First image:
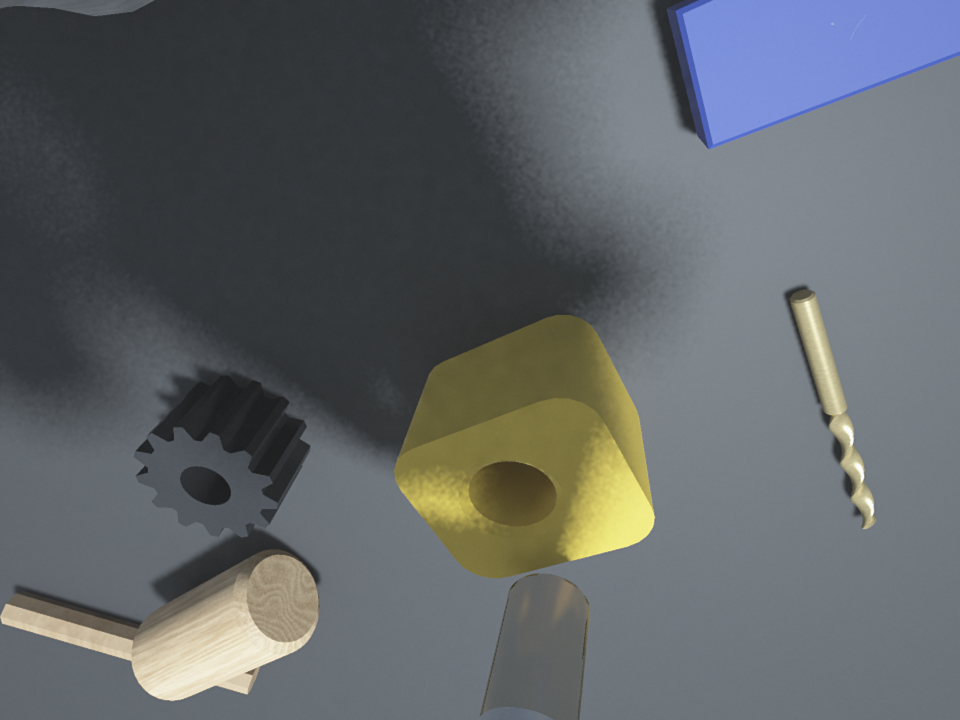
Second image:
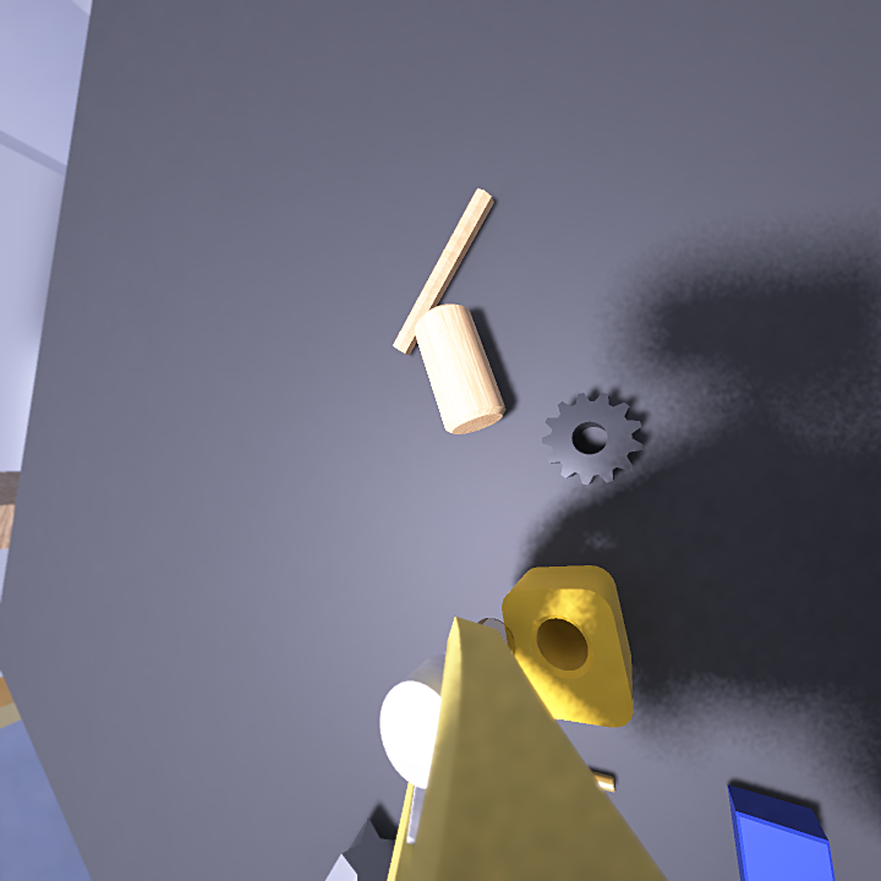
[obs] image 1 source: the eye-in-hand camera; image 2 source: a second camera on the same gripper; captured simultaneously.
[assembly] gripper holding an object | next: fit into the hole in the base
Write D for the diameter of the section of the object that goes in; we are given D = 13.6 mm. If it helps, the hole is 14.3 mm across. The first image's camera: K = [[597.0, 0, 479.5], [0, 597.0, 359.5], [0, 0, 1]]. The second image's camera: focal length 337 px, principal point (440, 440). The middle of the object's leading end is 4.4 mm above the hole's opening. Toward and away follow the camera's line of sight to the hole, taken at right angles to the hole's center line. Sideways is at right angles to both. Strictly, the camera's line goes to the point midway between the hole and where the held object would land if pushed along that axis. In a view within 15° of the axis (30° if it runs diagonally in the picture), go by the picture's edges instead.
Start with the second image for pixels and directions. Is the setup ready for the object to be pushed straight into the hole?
No. Tilt the object's tail end 6 deg away from the viewer, pivoting on its tip. Move the object 15.9 mm to the right and 9.4 mm toward the viewer. Then slide it straight in.
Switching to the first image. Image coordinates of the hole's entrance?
(511, 501)
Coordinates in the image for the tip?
(549, 598)
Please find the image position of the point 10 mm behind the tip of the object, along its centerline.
(540, 653)
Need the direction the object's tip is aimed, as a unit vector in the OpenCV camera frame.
[0.23, -0.51, 0.83]
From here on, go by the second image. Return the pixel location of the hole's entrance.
(560, 646)
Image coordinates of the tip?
(493, 641)
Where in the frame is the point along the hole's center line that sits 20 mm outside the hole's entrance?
(546, 687)
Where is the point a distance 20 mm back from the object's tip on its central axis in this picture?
(469, 670)
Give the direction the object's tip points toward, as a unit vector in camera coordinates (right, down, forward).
[0.44, 0.16, 0.88]
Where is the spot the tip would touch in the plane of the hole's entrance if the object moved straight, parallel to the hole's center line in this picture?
(498, 634)
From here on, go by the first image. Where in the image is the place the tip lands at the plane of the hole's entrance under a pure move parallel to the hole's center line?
(550, 576)
